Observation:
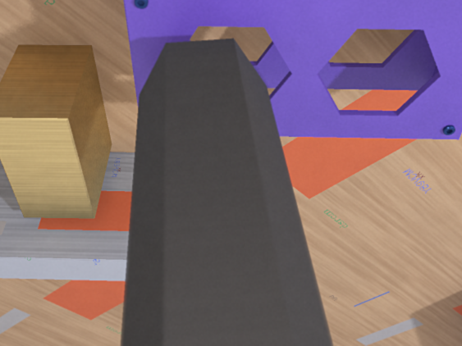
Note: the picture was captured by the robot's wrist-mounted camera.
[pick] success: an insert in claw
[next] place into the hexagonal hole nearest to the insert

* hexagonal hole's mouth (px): (230, 72)
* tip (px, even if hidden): (202, 88)
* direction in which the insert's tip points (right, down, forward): [-0.08, -0.62, 0.78]
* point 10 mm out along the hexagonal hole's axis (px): (230, 91)
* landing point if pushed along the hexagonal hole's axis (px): (204, 70)

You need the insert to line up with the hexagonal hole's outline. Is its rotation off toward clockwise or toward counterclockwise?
It's off toward counterclockwise.

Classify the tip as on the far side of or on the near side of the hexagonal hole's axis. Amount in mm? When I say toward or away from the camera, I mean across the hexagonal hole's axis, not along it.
near side, 0.4 mm

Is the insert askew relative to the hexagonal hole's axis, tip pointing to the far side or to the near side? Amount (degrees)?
far side, 6°

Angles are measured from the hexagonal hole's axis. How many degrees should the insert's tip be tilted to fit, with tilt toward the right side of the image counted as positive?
5°

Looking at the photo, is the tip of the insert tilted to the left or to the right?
To the left.
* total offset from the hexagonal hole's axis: 8.7 mm
